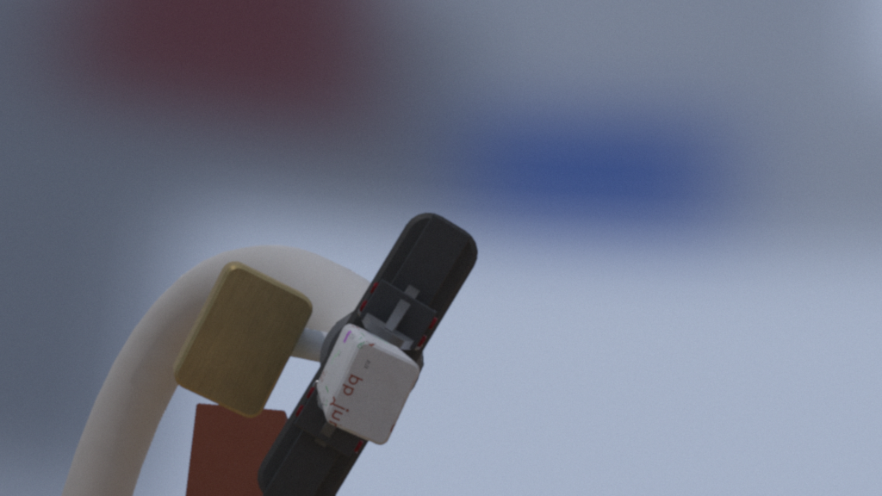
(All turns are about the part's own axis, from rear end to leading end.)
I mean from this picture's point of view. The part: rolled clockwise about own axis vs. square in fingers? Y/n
No
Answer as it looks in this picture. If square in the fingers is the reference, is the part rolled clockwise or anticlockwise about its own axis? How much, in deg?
6.3° anticlockwise
